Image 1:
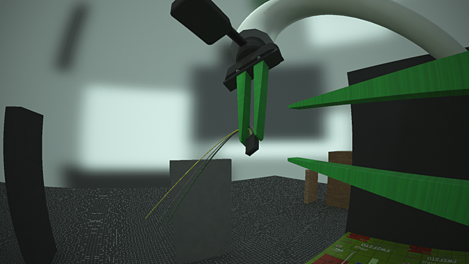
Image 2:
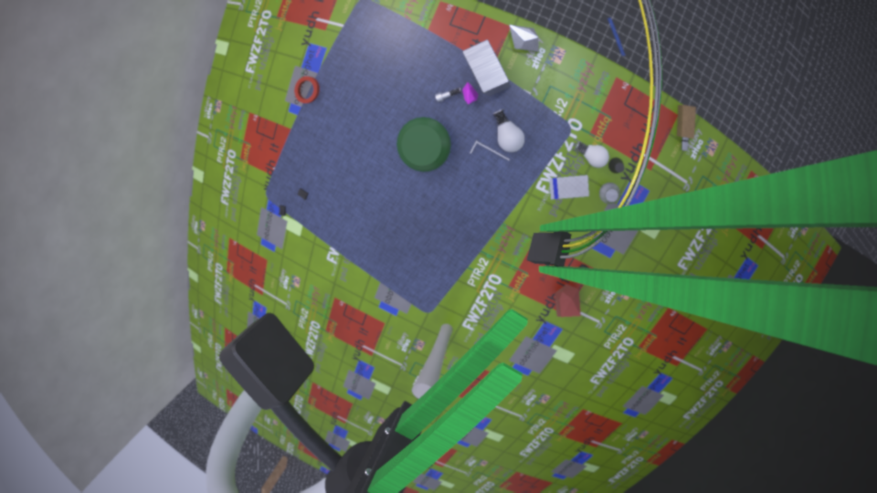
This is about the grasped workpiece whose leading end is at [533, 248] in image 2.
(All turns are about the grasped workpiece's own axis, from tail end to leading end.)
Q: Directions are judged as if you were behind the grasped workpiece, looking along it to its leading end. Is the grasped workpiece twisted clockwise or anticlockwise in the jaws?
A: Clockwise
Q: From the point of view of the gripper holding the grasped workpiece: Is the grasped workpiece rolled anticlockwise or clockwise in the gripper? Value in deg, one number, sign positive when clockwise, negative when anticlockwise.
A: +17
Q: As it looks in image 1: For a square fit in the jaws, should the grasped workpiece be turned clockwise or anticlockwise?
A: Clockwise
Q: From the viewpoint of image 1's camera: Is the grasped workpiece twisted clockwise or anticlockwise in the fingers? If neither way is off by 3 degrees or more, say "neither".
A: Anticlockwise
